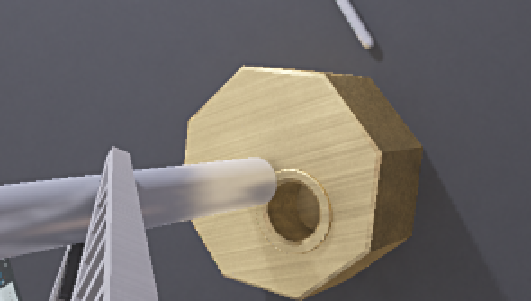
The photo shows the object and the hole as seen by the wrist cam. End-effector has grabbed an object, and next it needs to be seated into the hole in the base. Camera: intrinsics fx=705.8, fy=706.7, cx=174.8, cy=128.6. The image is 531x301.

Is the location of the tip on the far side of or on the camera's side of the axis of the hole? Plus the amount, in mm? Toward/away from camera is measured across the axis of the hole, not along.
Far side, 11.7 mm
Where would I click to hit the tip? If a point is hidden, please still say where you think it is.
x=256, y=181
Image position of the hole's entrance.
x=290, y=212
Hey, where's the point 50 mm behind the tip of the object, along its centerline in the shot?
x=168, y=195
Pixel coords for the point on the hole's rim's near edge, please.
x=316, y=207
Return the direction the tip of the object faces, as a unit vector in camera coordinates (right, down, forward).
[0.63, -0.03, 0.77]
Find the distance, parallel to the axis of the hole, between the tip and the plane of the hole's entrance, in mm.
0.2 mm
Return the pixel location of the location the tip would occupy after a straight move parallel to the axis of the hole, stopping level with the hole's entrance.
x=256, y=181
